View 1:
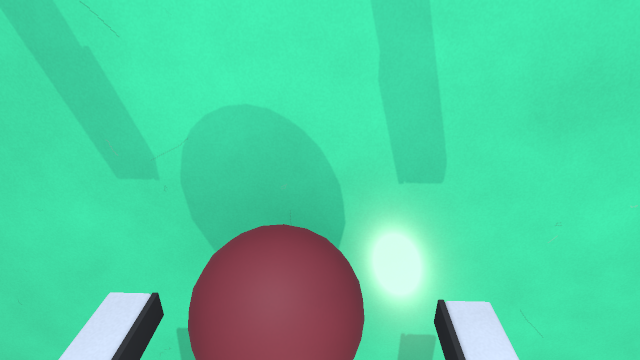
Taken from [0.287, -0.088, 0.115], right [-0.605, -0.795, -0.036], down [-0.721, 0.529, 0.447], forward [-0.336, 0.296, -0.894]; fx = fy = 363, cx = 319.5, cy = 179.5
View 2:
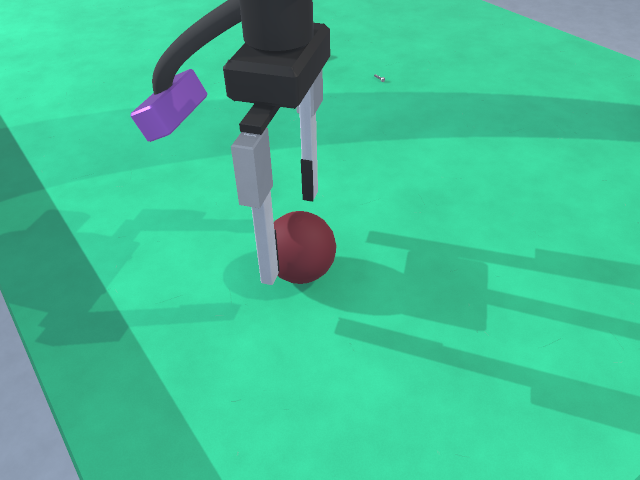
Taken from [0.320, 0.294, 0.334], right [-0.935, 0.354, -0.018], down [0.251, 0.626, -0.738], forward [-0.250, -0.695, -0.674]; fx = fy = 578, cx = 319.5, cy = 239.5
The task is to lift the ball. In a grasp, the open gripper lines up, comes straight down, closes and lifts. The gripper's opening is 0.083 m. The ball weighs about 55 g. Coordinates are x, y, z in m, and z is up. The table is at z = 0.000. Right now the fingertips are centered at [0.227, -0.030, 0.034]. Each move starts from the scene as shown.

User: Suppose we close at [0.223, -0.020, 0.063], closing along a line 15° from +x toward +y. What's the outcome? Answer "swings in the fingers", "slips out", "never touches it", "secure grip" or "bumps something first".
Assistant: never touches it

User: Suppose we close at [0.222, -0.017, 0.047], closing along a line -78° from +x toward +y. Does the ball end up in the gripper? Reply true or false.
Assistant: false

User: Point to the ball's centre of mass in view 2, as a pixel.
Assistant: [300, 247]
